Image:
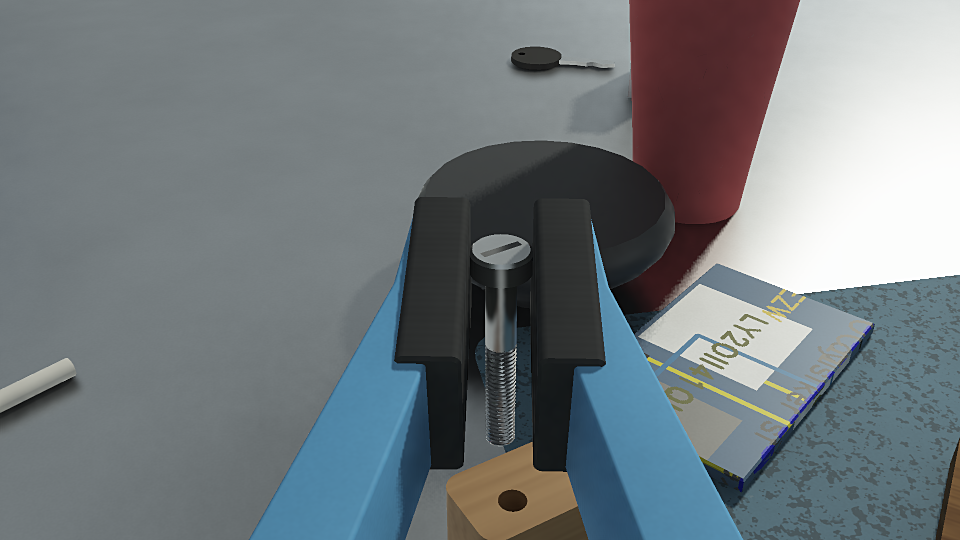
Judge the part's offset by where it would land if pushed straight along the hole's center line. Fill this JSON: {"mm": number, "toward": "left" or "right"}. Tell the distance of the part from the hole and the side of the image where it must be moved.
{"mm": 2.8, "toward": "right"}
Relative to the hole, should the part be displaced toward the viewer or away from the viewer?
Away from the viewer
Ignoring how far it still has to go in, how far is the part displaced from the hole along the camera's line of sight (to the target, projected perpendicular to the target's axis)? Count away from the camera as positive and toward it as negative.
-0.8 mm
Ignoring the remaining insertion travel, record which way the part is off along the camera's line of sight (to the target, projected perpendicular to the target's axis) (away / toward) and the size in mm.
Toward, 0.8 mm
